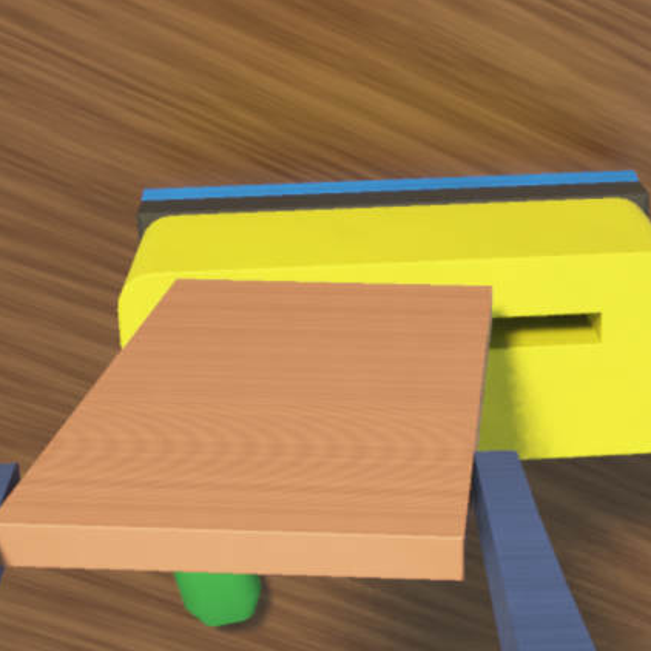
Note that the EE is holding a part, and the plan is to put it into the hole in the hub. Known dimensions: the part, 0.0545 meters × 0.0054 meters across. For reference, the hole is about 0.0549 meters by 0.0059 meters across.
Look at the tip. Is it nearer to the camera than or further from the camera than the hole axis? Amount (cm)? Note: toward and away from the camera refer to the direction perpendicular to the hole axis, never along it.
nearer, 1.24 cm
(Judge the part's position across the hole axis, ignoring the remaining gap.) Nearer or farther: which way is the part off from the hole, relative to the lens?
Nearer
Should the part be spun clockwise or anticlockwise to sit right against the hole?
anticlockwise
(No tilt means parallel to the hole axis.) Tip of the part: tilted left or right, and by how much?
Right by 8°
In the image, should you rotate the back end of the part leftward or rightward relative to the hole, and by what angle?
Rightward, 8°
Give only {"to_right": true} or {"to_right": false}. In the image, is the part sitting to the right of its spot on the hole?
{"to_right": false}
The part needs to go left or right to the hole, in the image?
Right
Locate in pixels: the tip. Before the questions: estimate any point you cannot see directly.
(334, 296)
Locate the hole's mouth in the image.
(449, 335)
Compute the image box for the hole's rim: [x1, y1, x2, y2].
[294, 313, 601, 358]
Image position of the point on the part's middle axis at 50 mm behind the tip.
(290, 399)
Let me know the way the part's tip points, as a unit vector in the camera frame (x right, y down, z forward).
[0.05, -0.32, 0.95]
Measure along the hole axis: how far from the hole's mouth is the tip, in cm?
0.66 cm
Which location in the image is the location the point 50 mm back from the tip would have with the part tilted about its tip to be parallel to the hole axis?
(338, 399)
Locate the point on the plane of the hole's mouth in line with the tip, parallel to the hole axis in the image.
(333, 285)
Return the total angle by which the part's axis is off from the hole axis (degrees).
8°
